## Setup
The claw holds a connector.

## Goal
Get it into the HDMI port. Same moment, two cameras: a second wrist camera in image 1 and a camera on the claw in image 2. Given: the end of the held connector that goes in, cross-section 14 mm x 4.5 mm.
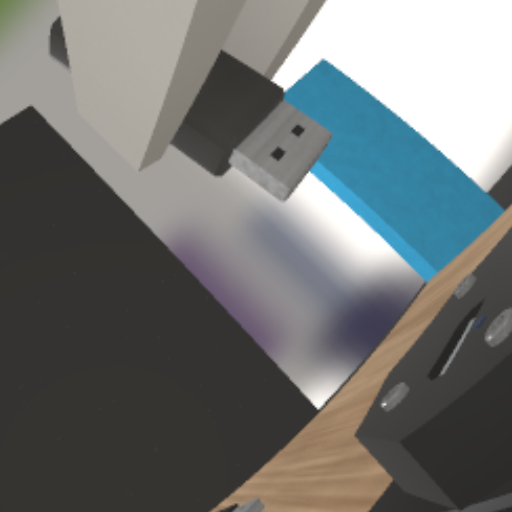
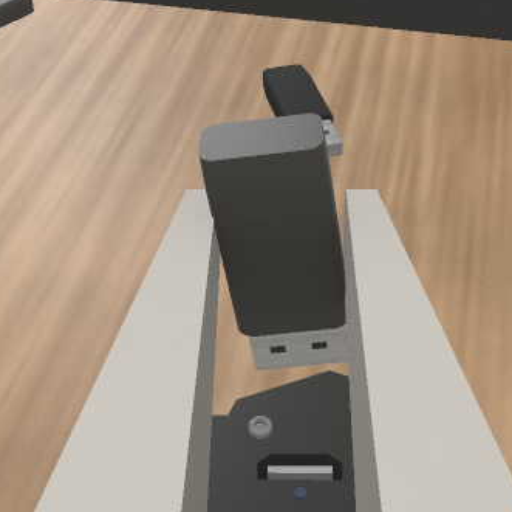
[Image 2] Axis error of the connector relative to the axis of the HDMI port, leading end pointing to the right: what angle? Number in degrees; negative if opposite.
+8
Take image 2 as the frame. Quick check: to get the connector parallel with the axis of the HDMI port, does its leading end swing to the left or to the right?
left
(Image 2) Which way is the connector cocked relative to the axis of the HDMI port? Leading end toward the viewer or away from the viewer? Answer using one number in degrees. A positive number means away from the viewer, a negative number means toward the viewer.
+1
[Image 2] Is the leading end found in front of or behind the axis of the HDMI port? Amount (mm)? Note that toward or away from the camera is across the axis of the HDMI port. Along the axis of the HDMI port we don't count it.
3.6 mm in front
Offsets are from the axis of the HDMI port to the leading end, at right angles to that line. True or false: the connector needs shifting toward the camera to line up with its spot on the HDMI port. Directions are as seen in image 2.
False
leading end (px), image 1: x=307, y=171
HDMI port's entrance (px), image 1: x=454, y=342
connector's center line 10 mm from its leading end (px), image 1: x=249, y=129
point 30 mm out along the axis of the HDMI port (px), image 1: x=303, y=193
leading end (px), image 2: x=302, y=355
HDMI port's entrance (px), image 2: x=300, y=466
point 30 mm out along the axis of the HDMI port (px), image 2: x=302, y=343
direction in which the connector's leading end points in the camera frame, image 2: [0.14, 0.81, 0.56]
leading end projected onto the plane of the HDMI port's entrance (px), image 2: x=300, y=484
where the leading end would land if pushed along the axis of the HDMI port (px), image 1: x=471, y=330
